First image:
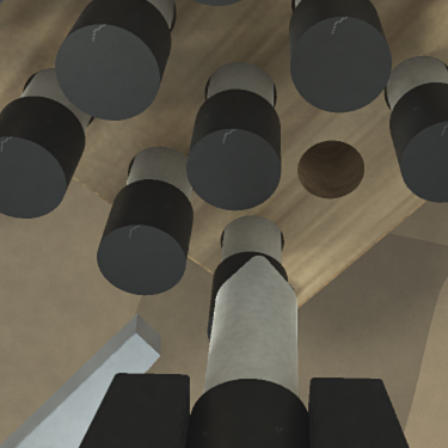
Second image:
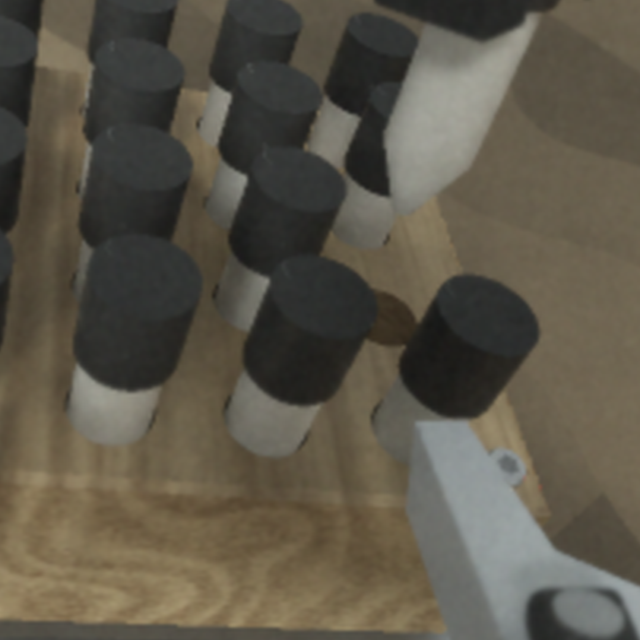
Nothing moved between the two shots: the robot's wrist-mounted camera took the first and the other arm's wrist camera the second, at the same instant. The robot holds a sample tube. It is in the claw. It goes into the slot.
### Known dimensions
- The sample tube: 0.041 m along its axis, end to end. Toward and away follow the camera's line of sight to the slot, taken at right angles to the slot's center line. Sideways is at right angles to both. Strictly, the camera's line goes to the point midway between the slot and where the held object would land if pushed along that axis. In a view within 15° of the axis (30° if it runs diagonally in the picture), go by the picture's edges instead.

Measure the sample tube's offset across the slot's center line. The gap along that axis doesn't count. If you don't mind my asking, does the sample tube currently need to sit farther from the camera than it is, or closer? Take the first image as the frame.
farther
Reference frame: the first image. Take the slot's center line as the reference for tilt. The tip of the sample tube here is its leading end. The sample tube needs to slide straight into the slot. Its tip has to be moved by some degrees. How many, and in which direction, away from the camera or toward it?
3 degrees, toward the camera.
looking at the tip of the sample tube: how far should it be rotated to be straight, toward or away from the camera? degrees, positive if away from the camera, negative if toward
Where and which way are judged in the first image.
-3°
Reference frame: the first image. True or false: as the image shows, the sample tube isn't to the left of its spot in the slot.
False
